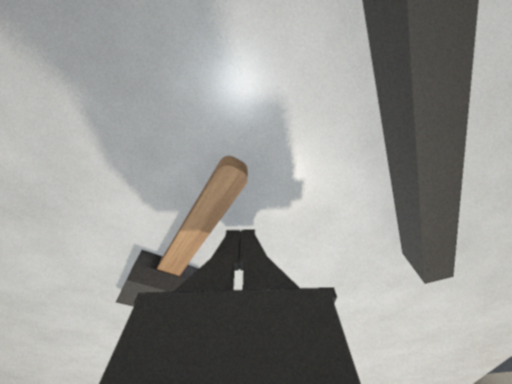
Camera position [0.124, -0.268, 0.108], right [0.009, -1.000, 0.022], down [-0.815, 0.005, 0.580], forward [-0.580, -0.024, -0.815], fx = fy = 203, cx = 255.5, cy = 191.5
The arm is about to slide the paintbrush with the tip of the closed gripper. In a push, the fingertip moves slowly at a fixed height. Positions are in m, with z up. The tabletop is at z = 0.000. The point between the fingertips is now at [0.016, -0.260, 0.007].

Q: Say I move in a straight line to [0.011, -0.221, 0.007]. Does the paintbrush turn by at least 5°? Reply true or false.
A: true
